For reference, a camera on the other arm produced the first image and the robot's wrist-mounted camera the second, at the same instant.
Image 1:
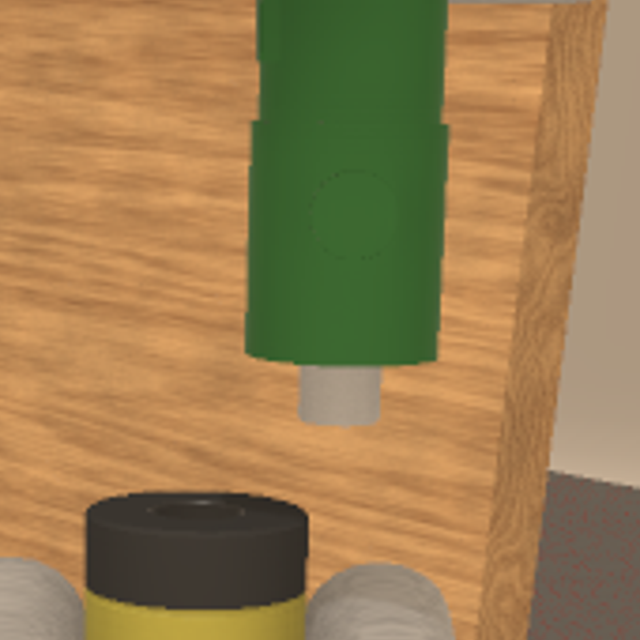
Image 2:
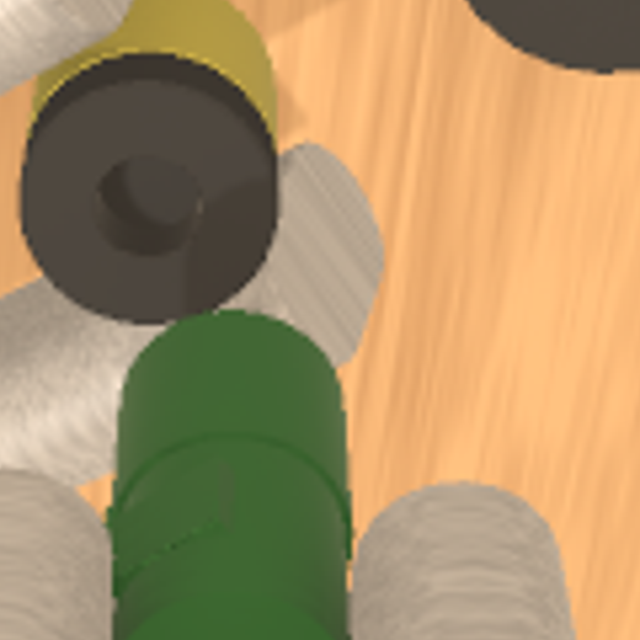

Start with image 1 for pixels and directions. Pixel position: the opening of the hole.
(197, 510)
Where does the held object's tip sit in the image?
(338, 420)
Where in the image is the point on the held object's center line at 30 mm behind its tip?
(353, 43)
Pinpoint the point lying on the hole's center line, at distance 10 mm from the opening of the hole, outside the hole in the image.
(199, 391)
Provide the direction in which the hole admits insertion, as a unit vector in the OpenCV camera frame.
[-0.02, 0.96, 0.28]
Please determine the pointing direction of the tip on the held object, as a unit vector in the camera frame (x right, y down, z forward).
[-0.02, 0.96, 0.28]
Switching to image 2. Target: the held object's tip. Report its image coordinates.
(232, 379)
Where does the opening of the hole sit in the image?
(148, 207)
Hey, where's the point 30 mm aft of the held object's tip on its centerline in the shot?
(231, 585)
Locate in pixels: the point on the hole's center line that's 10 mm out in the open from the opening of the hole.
(144, 263)
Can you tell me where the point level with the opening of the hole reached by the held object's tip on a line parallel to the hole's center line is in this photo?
(232, 333)
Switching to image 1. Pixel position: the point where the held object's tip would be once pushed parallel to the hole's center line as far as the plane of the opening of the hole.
(335, 513)
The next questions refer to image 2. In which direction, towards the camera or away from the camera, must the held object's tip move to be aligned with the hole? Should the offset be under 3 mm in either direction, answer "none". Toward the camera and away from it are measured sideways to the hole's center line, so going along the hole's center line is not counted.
towards
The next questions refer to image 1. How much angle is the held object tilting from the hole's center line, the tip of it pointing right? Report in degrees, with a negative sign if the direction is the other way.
0
